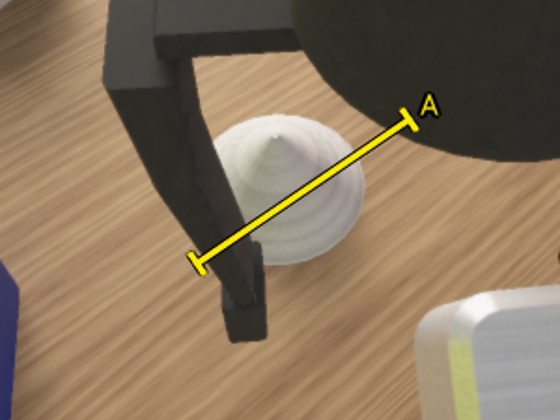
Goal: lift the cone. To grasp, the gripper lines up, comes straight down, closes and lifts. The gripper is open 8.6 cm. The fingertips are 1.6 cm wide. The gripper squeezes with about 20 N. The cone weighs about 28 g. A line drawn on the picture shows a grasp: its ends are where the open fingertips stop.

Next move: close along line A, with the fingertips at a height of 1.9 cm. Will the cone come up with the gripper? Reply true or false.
false
